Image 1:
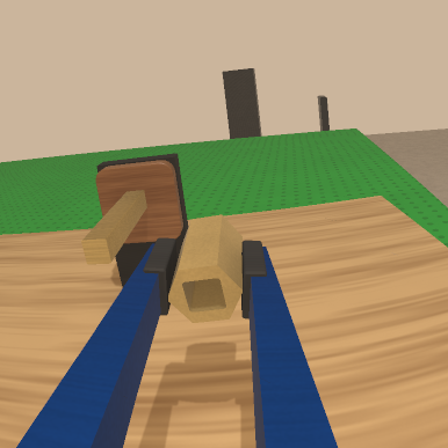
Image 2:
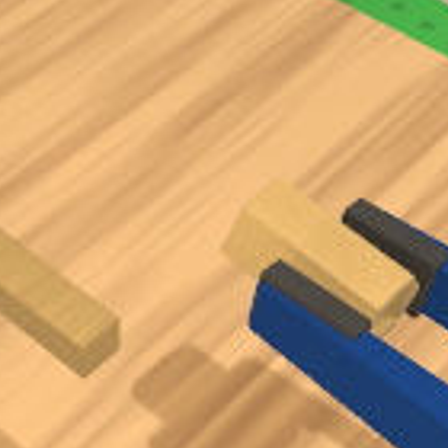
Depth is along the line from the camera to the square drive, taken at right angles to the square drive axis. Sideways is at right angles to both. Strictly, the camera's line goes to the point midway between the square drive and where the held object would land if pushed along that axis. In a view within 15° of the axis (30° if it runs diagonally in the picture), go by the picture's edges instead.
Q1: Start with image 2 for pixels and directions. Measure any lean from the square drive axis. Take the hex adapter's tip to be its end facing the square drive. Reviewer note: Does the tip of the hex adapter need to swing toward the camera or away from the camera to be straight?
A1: The tip needs to swing 3° away from the camera.
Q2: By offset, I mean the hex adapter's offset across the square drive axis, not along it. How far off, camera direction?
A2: 21.0 mm too far from the camera.
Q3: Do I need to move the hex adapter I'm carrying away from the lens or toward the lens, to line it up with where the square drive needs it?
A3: I need to move it toward the lens.
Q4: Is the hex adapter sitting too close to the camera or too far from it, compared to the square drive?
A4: Too far
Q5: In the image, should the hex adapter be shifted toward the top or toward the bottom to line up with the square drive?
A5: Toward the bottom
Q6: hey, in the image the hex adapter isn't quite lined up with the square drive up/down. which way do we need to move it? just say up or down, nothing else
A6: down
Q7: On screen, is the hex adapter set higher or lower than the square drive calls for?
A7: higher
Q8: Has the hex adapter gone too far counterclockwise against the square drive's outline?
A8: Yes
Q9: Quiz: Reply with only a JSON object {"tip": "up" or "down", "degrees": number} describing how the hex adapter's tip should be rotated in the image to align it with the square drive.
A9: {"tip": "down", "degrees": 3}
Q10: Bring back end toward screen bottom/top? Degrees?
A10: Toward screen top, 3°
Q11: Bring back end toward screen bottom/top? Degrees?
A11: Toward screen top, 3°
